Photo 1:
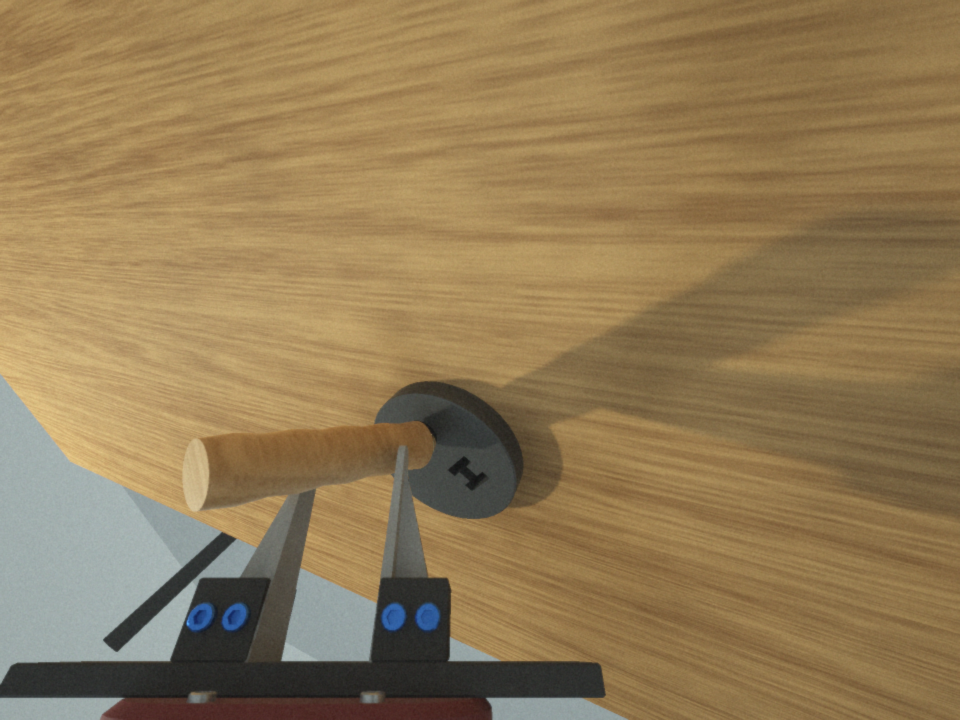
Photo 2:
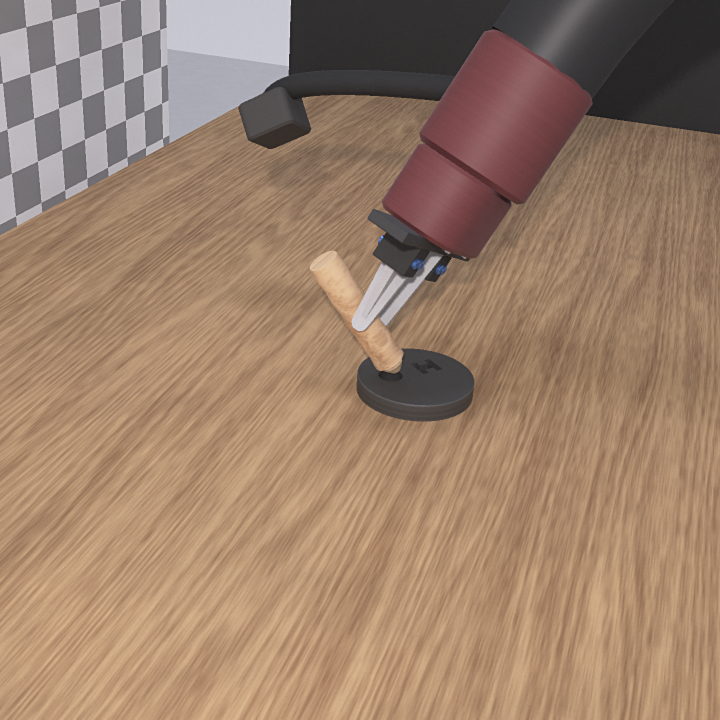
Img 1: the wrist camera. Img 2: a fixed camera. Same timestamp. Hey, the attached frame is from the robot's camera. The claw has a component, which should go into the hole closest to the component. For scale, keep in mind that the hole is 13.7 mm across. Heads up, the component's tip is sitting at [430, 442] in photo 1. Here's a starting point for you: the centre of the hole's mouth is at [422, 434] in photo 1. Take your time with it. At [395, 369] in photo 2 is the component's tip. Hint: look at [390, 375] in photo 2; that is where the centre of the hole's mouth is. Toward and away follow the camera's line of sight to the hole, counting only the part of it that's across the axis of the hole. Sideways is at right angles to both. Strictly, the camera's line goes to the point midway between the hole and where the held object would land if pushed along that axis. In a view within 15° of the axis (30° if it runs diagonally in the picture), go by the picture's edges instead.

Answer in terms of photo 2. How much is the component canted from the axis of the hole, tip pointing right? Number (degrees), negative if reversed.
33
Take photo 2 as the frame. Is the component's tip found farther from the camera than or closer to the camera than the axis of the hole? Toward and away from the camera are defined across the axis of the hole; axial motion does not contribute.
Farther
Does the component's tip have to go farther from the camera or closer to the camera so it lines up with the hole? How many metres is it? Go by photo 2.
0.0038 m closer
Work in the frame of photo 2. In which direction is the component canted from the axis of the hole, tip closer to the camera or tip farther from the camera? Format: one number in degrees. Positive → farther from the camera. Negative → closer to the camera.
8
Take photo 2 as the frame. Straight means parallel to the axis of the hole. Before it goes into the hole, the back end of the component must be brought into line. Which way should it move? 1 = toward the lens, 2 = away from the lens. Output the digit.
2
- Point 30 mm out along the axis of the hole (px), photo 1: [378, 488]
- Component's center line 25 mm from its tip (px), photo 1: [380, 449]
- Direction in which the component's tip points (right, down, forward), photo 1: [0.61, 0.07, 0.79]
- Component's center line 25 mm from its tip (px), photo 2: [374, 337]
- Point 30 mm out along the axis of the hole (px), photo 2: [394, 327]
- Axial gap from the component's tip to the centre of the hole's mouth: 0.0019 m
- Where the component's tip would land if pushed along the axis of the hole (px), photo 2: [395, 372]
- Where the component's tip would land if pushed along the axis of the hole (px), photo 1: [432, 439]
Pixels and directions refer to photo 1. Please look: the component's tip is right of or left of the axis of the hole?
Right
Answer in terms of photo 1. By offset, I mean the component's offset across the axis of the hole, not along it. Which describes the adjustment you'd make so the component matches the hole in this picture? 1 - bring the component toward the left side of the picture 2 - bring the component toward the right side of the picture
1
